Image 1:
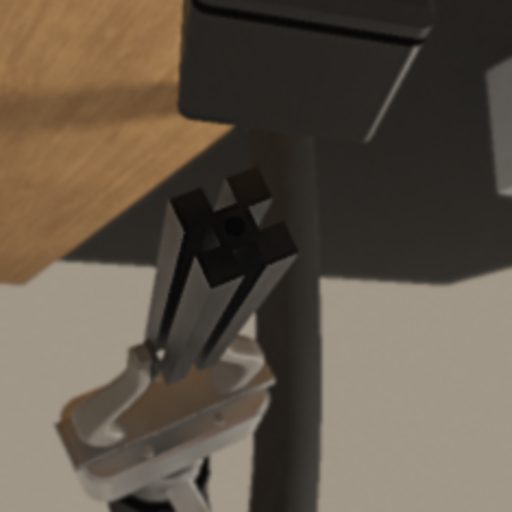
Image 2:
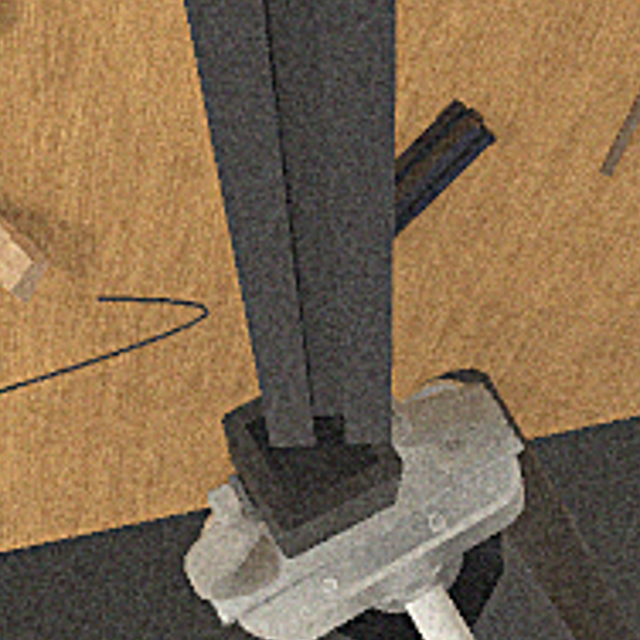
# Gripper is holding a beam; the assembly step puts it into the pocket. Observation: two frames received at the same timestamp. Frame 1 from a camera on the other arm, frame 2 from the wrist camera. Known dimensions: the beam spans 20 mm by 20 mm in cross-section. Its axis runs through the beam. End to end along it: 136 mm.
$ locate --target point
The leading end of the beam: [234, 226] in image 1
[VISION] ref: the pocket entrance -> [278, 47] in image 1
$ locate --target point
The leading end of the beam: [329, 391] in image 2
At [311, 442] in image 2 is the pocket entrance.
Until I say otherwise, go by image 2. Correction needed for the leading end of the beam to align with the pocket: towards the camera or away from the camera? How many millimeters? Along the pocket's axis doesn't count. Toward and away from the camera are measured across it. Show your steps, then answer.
Image 2: tip at [329, 391], pocket at [311, 442]
Image 1: tip at [234, 226], pocket at [278, 47]
Let g be the gap along the axis, d the offset away from image 2's camera, and s the offset to the right in image 2
s ≈ 3.2 mm
In image 2 it looks 8.7 mm out along the axis: 0.31 g + 0.95 d - 0.02 s = 8.7
In image 1 it looks 34.5 mm out along the axis: 0.65 g - 0.56 d + 0.52 s = 34.5
Solving: g = 45.6 mm, d = -5.7 mm
Final answer: 5.7 mm away
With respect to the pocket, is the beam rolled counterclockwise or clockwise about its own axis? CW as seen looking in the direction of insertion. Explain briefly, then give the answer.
Across its tip, its midline runs from [271, 393] to [388, 389]
Matched to the pocket, that would run from [277, 418] to [380, 365]
So it's rolled about 28° clockwise
Final answer: Clockwise
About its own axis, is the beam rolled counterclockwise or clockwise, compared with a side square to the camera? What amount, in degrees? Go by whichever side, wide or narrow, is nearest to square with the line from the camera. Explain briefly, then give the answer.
Across its tip, its midline runs from [271, 393] to [388, 389]
Square to the camera, that would run from [271, 396] to [388, 386]
So it's rolled about 3° clockwise
Final answer: 3 degrees clockwise
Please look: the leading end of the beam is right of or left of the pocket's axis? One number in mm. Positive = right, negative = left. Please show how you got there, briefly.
Tip at [329, 391], pocket at [311, 442]
Gap along the axis ≈ 45.6 mm
Pushed straight in, it lands at [327, 470]
Its miss has a component of 15.4 px right
Scale that way ≈ 4.86 px/mm
Offset = 15.4 / 4.86 = 3.2 mm
Final answer: +3.2
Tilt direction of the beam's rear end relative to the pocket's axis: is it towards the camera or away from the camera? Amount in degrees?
6 degrees away
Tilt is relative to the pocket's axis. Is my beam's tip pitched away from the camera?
No.
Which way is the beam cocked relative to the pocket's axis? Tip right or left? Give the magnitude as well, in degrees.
3 degrees right
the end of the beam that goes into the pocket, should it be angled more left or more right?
left
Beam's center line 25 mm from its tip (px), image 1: [218, 262]
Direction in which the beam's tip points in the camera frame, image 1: [0.23, -0.18, -0.96]
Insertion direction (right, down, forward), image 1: [0.22, -0.30, -0.93]
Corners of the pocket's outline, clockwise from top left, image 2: [244, 424], [331, 380], [380, 461], [292, 508]
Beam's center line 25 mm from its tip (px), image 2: [323, 317]
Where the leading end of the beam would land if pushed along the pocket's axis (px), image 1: [278, 86]
